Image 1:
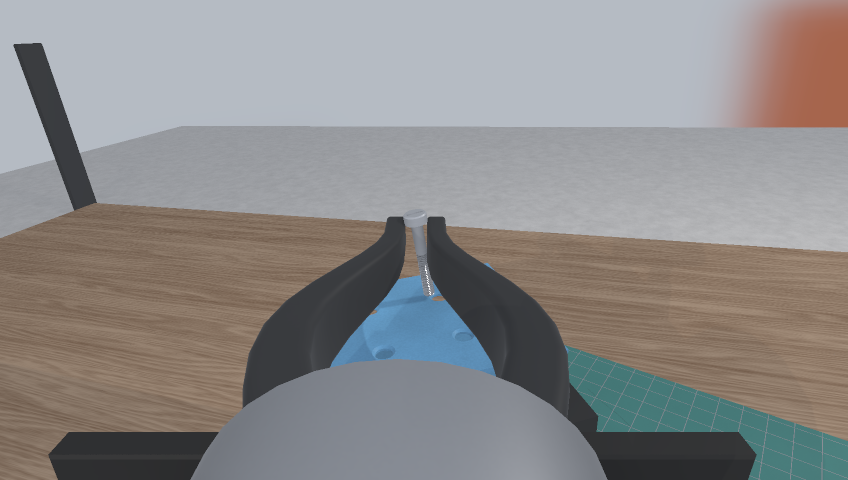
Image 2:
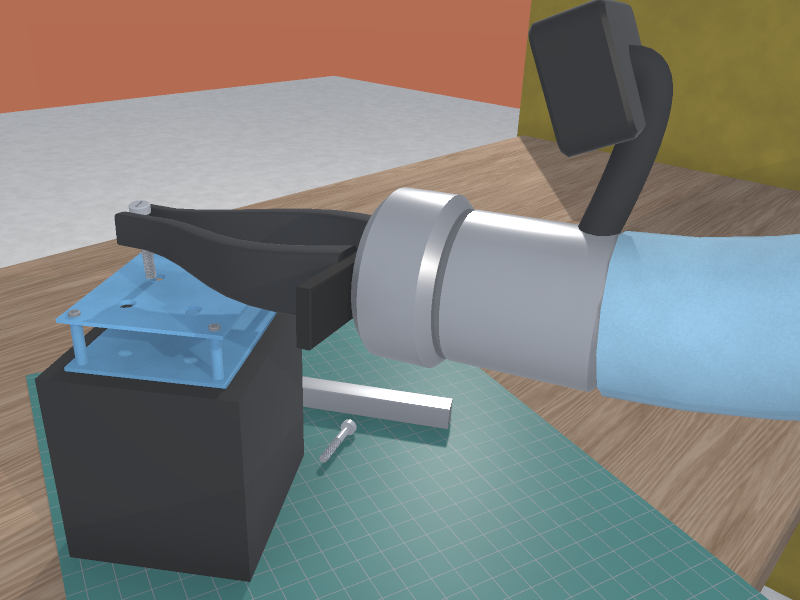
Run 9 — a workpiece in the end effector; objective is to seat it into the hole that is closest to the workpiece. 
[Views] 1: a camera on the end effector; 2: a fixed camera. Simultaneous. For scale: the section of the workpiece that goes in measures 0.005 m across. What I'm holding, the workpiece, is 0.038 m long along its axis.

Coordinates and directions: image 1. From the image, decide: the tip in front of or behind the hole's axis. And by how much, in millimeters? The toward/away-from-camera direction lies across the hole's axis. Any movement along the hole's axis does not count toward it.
0.5 mm in front

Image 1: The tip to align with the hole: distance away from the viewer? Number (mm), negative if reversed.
0.5

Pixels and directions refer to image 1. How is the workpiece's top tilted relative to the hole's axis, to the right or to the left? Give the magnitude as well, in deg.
6.0° left

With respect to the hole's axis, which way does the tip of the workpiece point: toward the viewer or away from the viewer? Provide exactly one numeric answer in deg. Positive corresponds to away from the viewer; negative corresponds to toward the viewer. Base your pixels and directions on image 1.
2.1

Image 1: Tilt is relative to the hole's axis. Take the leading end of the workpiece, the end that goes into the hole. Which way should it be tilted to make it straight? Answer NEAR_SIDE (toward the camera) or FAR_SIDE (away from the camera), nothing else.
NEAR_SIDE

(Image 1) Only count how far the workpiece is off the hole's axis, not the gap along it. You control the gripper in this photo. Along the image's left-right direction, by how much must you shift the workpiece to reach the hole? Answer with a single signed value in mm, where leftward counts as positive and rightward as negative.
-4.1 mm
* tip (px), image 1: [429, 293]
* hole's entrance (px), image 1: [438, 296]
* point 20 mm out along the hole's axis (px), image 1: [436, 254]
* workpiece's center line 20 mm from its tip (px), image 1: [421, 253]
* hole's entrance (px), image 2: [156, 277]
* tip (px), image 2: [151, 276]
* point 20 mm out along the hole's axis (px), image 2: [152, 238]
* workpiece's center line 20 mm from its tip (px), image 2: [145, 239]
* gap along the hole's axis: 1.9 mm
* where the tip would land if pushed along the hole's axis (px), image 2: [151, 280]
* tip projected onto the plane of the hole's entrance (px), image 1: [429, 297]

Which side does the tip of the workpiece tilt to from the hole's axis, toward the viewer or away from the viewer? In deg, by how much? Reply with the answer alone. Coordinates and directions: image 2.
5.9° away

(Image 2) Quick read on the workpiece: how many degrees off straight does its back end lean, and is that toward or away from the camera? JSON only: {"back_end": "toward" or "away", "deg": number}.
{"back_end": "toward", "deg": 5.9}
